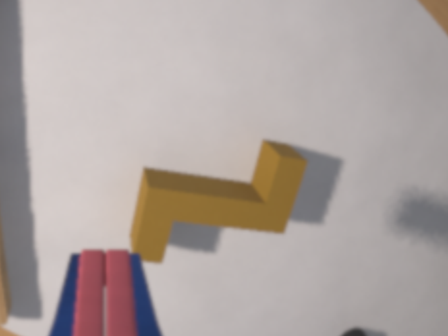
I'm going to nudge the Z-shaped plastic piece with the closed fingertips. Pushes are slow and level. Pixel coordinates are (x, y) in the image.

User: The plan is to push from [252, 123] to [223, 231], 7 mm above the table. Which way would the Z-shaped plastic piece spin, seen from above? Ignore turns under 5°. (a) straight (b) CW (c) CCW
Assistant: b
